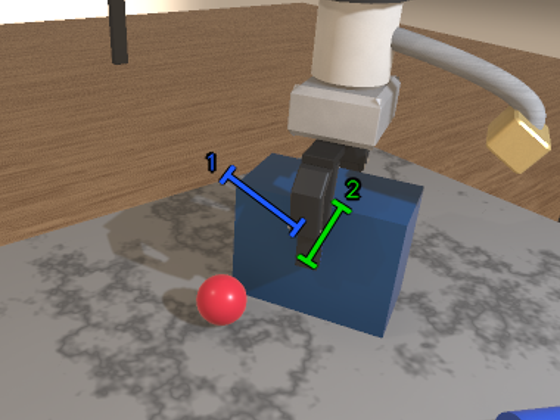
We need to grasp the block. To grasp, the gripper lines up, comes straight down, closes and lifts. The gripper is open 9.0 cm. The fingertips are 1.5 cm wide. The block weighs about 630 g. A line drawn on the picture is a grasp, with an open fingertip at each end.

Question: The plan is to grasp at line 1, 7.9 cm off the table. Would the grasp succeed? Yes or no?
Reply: No
